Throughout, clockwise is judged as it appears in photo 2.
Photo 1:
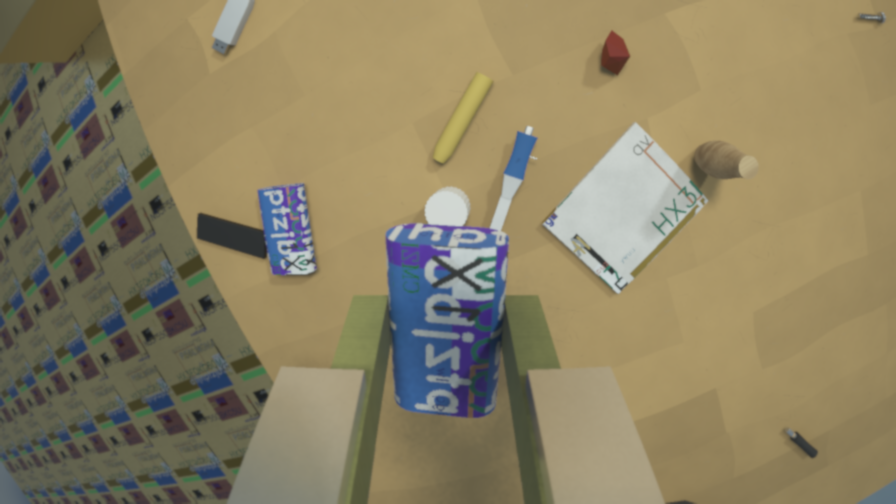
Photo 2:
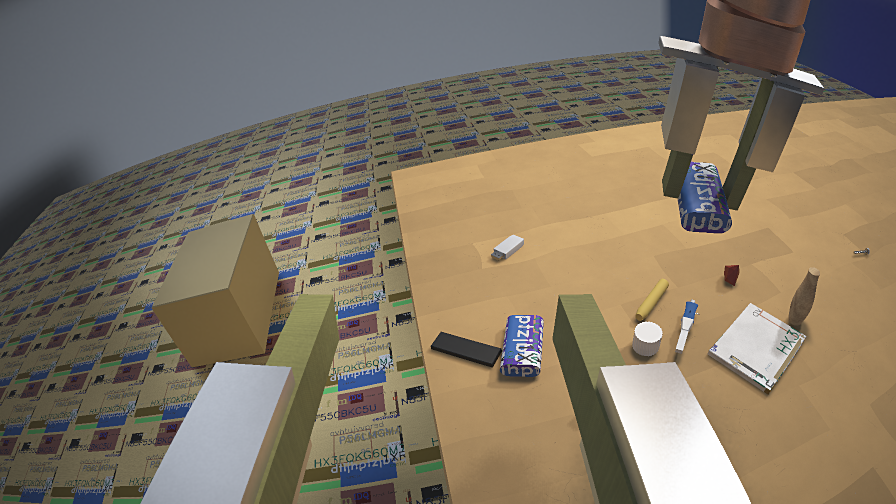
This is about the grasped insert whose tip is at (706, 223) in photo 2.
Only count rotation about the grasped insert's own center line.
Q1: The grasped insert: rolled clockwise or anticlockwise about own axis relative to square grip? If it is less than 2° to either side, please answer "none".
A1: Anticlockwise

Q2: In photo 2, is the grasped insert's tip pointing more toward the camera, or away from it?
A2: Toward

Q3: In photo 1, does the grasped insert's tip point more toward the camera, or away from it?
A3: Away
